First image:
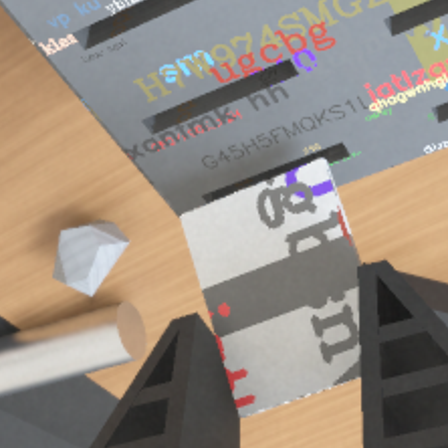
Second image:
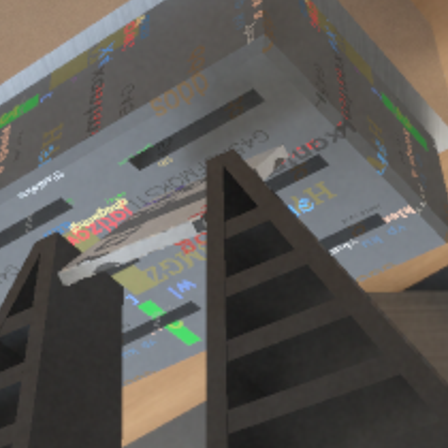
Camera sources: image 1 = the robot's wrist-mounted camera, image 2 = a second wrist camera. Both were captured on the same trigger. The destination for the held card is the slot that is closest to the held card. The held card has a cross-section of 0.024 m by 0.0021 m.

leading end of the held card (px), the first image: [251, 187]
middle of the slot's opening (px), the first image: [274, 176]
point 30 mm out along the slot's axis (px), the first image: [272, 325]
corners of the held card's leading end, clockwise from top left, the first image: [179, 214], [322, 156], [326, 159], [184, 216]
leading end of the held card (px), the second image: [220, 177]
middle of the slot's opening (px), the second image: [194, 131]
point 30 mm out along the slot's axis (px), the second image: [194, 283]
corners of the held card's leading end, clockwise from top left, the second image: [155, 196], [283, 143], [289, 156], [161, 208]
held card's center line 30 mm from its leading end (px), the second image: [136, 247]
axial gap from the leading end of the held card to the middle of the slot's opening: 7 mm
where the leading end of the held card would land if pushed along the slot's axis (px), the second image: [219, 146]
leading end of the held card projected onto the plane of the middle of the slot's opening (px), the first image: [252, 157]

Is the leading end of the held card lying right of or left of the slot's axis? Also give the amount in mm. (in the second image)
right, 4 mm

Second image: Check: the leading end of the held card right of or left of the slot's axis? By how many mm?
right, 4 mm

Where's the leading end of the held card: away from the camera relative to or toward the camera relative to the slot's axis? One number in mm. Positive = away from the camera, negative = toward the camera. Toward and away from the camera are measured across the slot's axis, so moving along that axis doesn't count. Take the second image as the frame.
3

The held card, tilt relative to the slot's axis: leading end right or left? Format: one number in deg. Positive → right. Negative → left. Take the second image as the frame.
22

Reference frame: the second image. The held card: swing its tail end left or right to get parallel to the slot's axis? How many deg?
right, 22°

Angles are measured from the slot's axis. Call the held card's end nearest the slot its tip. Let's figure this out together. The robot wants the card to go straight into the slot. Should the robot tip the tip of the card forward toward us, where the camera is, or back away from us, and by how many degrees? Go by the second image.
Forward toward us, 27 degrees.

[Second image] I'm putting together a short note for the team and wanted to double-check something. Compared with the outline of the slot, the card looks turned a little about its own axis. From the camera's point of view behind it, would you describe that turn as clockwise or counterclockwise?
Clockwise

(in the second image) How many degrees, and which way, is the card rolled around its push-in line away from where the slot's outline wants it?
4° clockwise.

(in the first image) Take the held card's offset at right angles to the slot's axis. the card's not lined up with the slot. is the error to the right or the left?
to the left

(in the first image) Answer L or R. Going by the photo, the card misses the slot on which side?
L

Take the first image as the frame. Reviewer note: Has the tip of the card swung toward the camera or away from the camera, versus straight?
The tip has swung 30° toward the camera.
